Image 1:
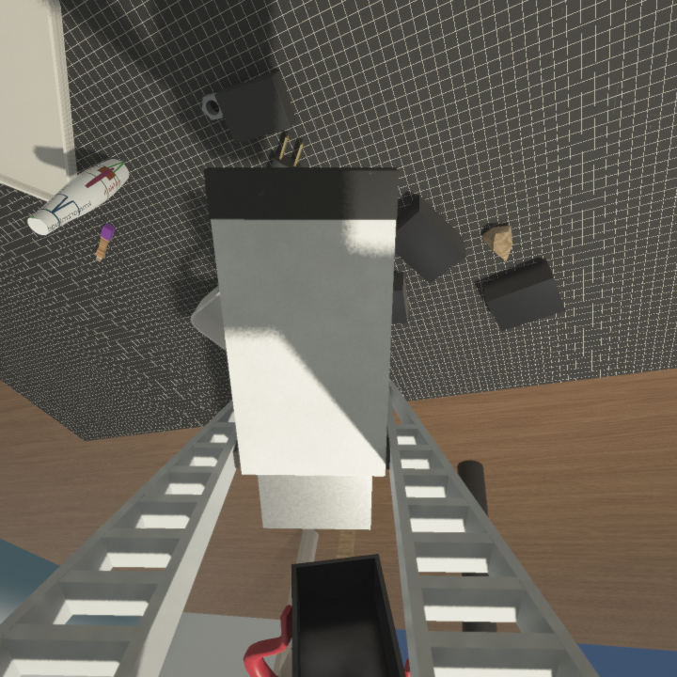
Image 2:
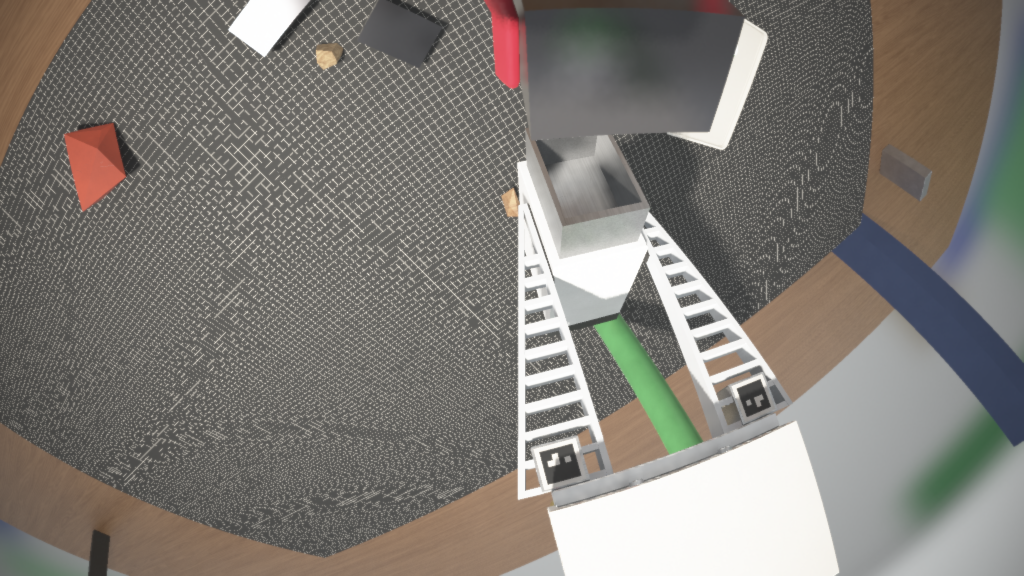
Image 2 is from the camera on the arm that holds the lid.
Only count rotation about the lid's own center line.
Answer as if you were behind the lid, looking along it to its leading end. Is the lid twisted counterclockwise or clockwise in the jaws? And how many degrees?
Clockwise, 30.1°

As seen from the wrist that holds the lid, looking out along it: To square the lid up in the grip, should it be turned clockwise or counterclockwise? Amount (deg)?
Counterclockwise, 30.1°
